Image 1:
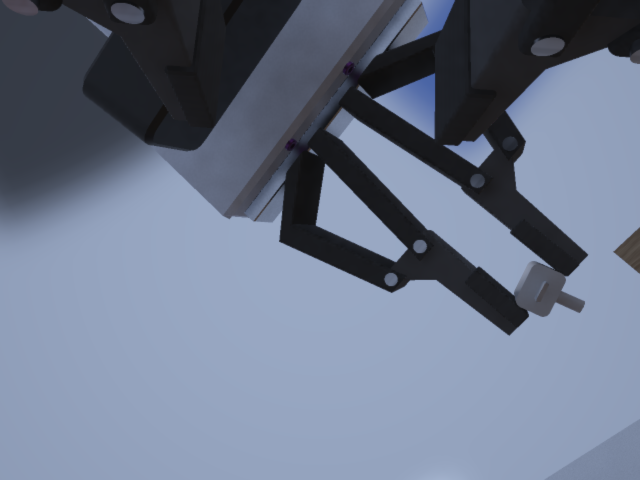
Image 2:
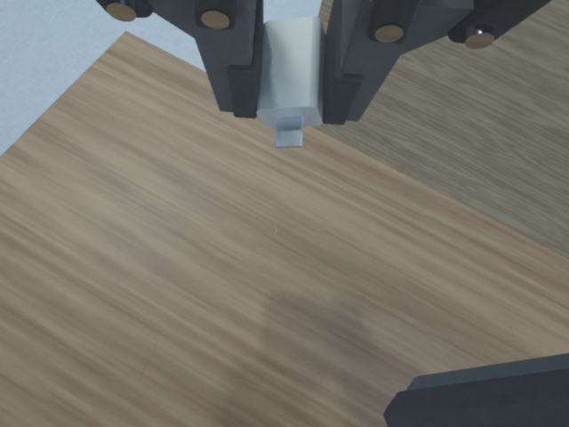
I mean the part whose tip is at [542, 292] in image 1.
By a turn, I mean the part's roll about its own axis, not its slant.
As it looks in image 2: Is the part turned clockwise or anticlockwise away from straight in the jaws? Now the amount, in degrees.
16.3° anticlockwise

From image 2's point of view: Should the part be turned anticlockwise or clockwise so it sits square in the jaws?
Clockwise

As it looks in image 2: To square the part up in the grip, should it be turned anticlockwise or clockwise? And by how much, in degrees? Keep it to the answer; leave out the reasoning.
16.3° clockwise
